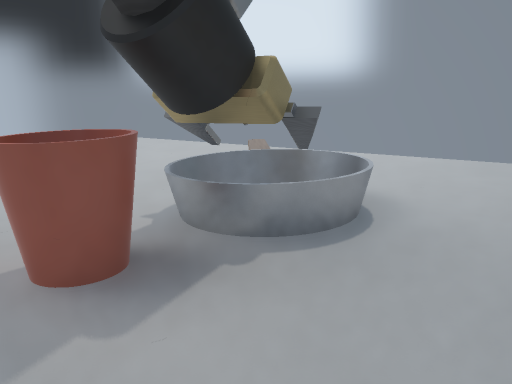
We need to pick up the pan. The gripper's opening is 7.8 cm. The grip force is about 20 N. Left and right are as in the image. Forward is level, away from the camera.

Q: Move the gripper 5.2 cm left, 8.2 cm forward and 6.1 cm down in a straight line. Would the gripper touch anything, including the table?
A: Yes.
